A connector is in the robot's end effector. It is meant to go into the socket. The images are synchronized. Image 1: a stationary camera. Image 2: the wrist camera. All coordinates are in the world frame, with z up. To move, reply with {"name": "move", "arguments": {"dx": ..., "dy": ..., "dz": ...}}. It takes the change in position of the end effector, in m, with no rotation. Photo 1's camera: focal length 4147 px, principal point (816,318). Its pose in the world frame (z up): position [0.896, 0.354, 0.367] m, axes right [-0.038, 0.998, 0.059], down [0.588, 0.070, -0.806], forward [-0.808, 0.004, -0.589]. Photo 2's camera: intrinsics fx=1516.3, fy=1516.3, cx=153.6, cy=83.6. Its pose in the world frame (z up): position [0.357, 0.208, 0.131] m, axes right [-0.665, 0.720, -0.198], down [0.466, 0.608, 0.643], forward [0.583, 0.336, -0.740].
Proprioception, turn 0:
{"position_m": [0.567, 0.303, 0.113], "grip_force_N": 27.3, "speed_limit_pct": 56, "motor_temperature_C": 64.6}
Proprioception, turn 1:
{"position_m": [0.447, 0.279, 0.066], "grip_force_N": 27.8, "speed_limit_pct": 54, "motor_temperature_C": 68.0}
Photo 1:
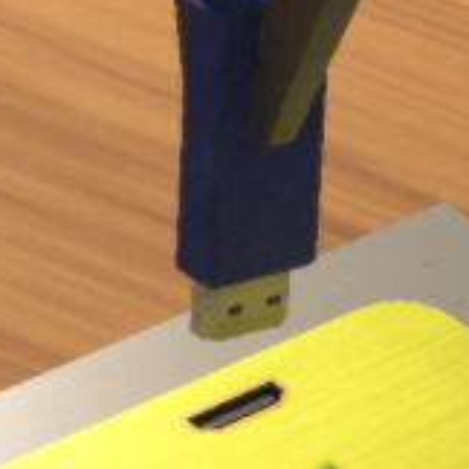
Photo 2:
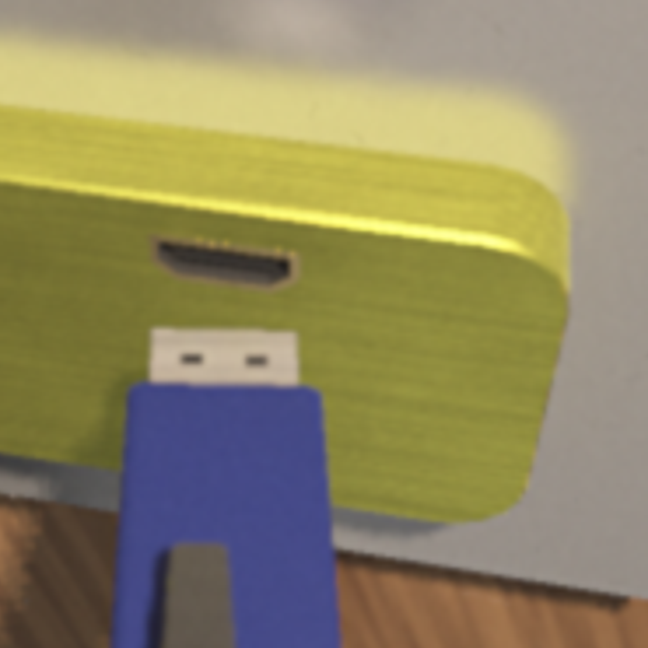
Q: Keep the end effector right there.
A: {"name": "move", "arguments": {"dx": 0.000, "dy": 0.000, "dz": 0.000}}
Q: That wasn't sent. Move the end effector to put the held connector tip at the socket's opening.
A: {"name": "move", "arguments": {"dx": 0.002, "dy": -0.001, "dz": -0.012}}
